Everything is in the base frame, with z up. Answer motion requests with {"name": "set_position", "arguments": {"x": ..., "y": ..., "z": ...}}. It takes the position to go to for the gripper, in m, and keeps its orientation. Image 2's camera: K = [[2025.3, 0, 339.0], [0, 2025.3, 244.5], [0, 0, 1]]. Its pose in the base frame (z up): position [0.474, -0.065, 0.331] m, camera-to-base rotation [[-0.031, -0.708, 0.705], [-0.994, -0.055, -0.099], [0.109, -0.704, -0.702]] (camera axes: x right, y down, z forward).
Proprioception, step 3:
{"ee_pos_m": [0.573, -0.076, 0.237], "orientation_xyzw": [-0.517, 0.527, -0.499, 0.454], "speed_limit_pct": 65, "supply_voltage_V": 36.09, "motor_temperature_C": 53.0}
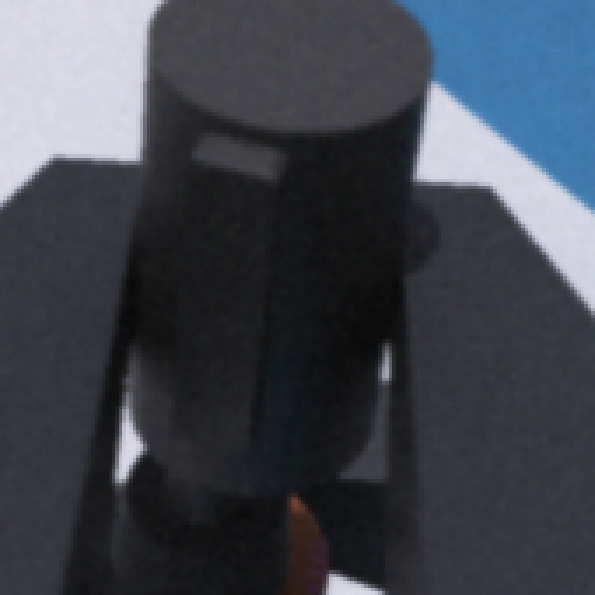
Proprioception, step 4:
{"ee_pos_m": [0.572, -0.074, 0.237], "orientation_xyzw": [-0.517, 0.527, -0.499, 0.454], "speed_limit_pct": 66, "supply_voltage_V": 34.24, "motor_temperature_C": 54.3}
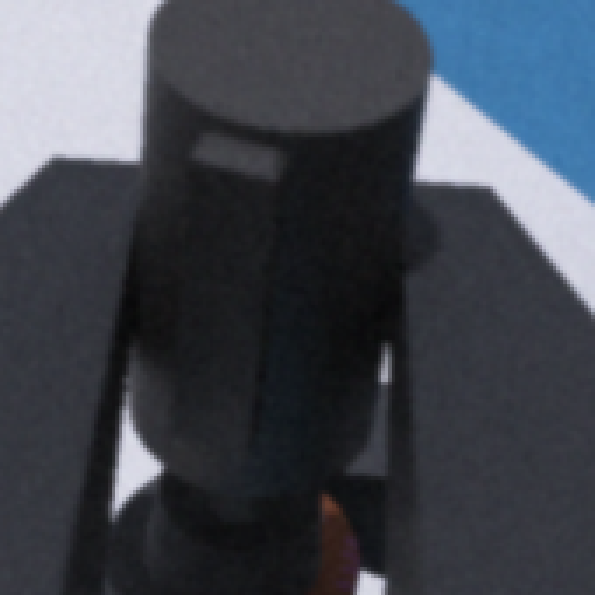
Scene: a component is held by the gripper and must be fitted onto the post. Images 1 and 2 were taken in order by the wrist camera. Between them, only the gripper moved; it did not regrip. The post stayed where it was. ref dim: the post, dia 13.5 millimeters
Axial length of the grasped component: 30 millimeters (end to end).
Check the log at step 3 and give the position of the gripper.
[0.573, -0.076, 0.237]

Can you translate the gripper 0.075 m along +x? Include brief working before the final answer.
Now at [0.572, -0.074, 0.237]
Move by [0.075, 0.000, 0.000]
x: 0.572 + 0.075 = 0.647
y: -0.074 + 0.000 = -0.074
z: 0.237 + 0.000 = 0.237
=> {"name": "set_position", "arguments": {"x": 0.647, "y": -0.074, "z": 0.237}}
